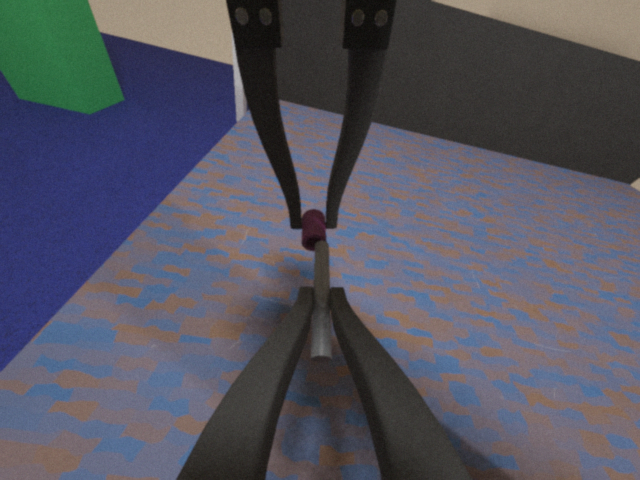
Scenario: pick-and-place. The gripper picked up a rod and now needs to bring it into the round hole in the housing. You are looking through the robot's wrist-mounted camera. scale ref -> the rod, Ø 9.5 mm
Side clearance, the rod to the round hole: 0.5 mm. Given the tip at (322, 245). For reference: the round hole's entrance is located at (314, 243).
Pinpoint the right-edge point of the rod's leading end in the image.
(329, 245)
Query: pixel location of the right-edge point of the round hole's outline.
(321, 243)
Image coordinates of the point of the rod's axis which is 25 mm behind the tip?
(321, 276)
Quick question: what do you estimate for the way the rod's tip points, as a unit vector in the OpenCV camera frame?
[0.01, -0.71, 0.70]
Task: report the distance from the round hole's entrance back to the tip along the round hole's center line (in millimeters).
1.4 mm
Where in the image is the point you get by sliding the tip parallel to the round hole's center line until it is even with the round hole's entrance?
(321, 244)
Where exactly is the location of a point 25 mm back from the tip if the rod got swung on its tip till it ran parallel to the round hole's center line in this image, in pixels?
(323, 276)
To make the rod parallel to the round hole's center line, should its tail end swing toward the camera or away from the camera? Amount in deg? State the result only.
0°
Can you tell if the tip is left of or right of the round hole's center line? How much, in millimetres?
Right, 5.2 mm
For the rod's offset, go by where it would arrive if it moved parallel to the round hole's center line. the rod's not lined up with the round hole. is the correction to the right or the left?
to the left
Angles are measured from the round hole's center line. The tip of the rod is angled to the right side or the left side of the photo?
It is angled to the right side.
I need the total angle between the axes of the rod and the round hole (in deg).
3°
